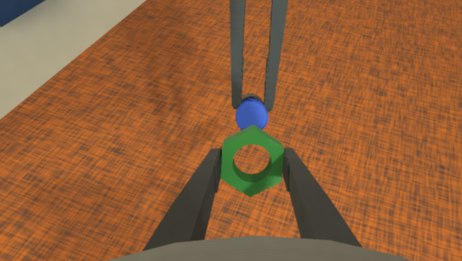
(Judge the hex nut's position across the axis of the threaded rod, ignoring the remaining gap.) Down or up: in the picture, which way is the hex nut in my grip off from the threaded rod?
down

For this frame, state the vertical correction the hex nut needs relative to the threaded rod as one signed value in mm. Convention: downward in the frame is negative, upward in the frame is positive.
+17.2 mm
